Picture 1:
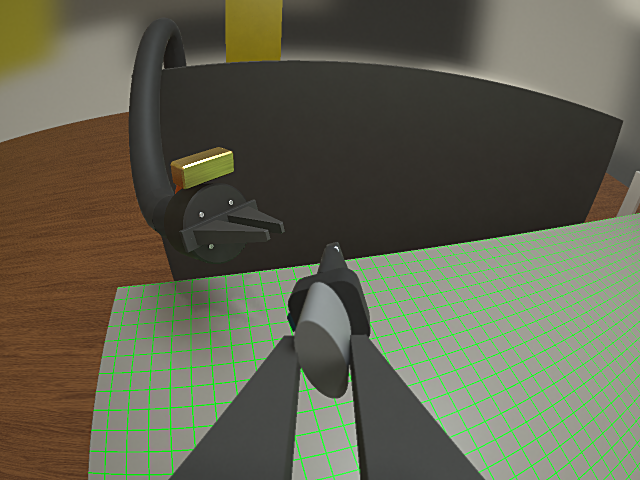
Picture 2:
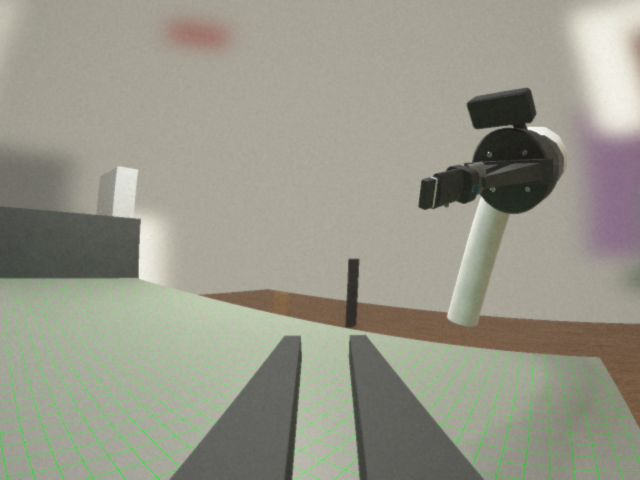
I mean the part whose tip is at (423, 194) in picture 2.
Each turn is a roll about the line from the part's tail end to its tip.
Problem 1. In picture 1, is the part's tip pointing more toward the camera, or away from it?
Away

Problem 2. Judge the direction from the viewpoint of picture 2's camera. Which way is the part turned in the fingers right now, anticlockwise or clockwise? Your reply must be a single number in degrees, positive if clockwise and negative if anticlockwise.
18

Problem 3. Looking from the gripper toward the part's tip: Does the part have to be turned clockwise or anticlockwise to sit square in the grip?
Clockwise

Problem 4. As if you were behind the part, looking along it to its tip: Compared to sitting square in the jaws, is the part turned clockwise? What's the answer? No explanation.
No

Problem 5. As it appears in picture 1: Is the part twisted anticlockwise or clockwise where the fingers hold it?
Anticlockwise
